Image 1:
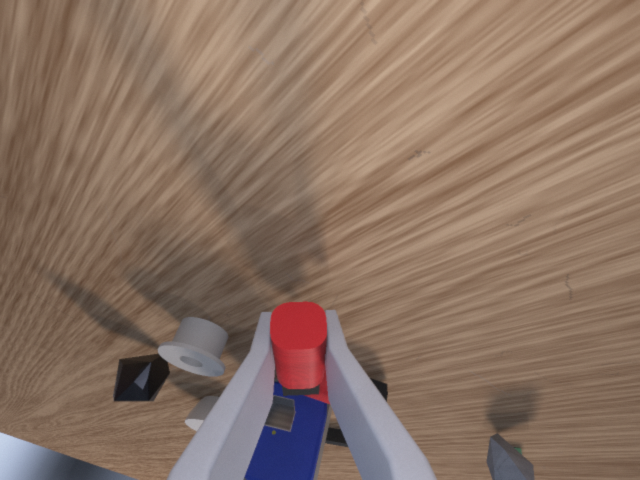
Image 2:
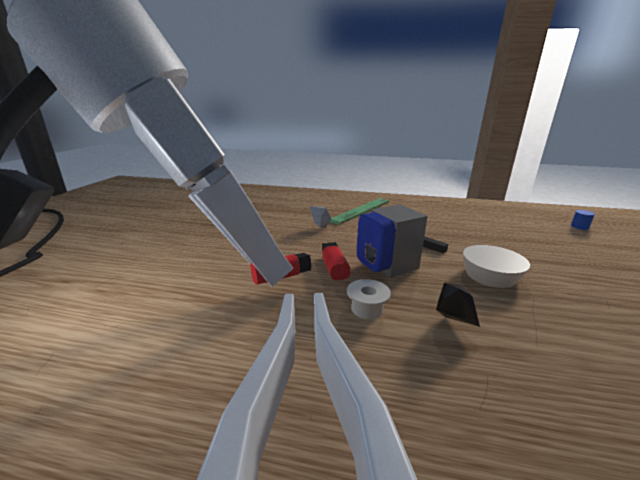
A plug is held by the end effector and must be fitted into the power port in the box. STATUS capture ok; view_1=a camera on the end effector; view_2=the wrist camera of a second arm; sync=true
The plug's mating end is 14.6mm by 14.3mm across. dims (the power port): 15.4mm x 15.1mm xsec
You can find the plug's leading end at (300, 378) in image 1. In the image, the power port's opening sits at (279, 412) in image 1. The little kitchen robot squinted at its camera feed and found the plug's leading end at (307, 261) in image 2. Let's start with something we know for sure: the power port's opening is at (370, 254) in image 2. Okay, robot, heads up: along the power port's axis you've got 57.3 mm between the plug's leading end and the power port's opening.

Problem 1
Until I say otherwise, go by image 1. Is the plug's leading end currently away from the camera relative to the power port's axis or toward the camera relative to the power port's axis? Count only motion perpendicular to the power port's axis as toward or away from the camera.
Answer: toward

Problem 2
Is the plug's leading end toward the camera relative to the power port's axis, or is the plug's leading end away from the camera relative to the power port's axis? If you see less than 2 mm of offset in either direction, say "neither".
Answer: toward

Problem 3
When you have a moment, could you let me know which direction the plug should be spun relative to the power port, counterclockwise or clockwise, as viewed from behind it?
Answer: Clockwise

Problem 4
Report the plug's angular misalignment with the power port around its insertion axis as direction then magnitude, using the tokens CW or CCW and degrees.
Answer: CCW 16.2

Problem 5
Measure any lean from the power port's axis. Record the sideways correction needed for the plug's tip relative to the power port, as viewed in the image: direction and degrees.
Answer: Right, 1.6°

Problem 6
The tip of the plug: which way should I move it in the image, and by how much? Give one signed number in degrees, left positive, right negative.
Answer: -1.6°

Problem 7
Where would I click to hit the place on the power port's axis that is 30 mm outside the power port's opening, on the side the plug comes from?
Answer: (274, 393)

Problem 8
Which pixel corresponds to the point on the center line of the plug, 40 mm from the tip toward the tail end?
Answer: (299, 336)

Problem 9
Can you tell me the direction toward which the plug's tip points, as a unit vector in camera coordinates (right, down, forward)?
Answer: [-0.02, 0.61, 0.79]

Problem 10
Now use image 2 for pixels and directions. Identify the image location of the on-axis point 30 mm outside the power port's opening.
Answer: (342, 261)

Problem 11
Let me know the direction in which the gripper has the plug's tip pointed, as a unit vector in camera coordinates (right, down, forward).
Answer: [0.89, -0.18, 0.41]

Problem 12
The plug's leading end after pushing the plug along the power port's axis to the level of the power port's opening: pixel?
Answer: (361, 248)

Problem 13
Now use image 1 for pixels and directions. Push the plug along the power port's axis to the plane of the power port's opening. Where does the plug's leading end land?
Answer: (305, 418)

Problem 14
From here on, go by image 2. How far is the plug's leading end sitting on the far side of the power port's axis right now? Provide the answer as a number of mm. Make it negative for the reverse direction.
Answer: 12.2

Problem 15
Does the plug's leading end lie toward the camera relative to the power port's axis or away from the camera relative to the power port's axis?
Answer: away
